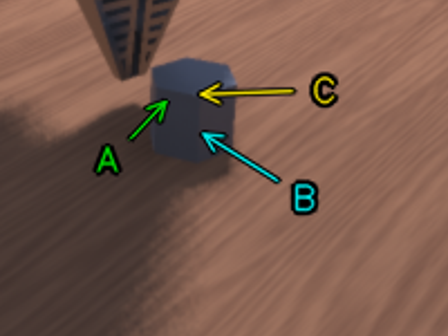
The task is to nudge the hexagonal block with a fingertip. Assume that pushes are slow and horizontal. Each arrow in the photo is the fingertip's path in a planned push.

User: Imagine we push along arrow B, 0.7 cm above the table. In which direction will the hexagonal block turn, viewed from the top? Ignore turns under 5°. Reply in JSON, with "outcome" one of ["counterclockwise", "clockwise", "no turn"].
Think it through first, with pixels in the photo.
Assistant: The push goes from [277, 180] to [203, 134].
In the photo, it goes mostly left.
The center of mass is at [191, 108]. Projected to the push's height, it's at [190, 126].
The push's line passes through the center of mass.
Pushing left, through the center of mass, slides it with almost no turn.
Answer: {"outcome": "no turn"}
